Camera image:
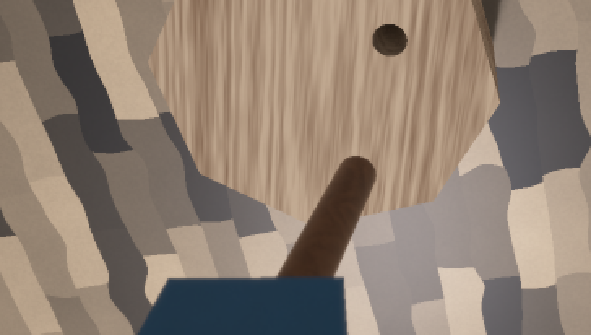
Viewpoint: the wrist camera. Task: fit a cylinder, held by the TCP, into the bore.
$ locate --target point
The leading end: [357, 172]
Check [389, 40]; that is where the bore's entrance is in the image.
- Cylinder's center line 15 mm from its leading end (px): [335, 217]
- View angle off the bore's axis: 24°
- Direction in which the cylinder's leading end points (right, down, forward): [0.14, -0.25, 0.96]
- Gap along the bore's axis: 40.9 mm
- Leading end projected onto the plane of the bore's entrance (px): [380, 53]
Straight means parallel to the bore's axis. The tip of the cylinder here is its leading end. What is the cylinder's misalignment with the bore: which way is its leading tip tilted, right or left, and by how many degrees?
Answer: Right, 6 degrees
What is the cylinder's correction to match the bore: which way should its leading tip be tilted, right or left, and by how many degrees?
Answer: Left, 6 degrees
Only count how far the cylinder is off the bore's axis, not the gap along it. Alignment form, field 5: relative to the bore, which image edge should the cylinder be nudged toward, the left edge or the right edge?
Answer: Right edge
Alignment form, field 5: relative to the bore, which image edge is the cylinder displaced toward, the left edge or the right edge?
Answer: Left edge
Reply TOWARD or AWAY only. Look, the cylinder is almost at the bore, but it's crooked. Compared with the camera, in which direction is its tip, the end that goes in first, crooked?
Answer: AWAY
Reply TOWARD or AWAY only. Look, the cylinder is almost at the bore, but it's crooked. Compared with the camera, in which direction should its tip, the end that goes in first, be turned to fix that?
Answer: TOWARD
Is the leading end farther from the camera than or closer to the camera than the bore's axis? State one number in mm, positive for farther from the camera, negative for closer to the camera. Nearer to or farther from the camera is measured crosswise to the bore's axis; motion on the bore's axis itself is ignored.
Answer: 2.9
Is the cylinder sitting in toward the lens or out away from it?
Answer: out
